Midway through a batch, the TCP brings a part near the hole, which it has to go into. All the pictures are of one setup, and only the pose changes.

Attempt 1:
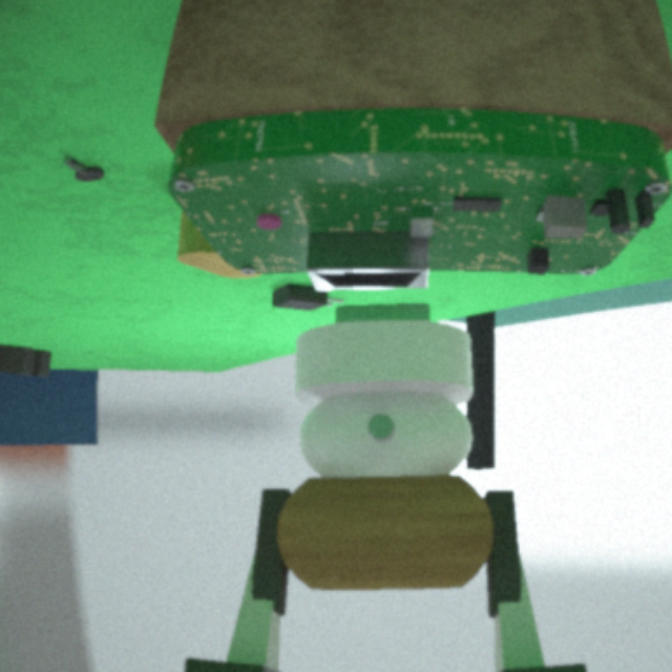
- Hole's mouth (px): [369, 280]

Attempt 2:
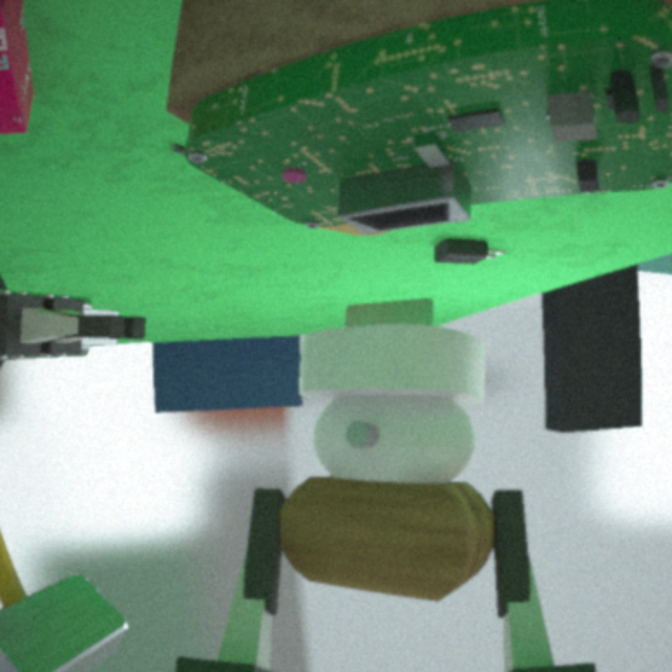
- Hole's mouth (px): [404, 218]

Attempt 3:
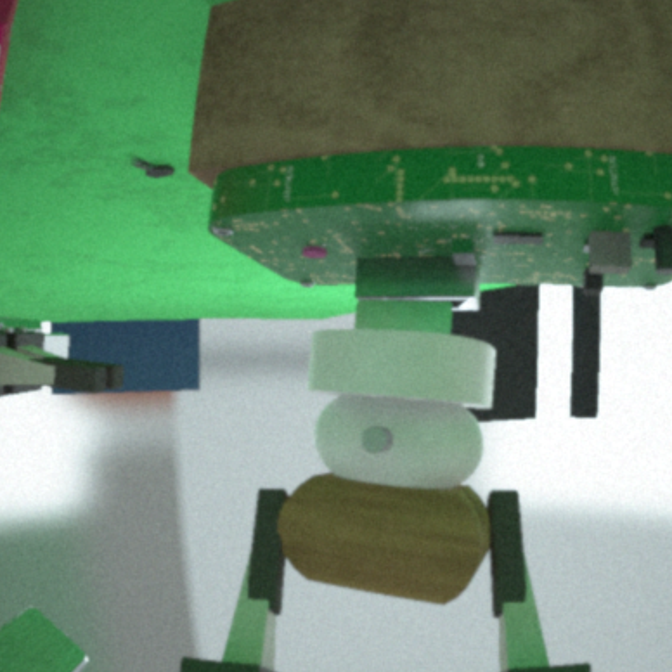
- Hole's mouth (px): [418, 303]

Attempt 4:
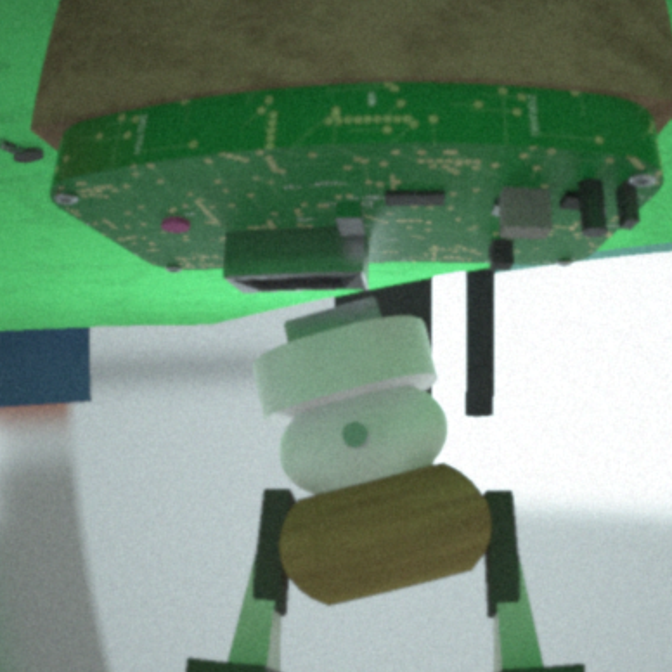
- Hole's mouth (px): [297, 284]
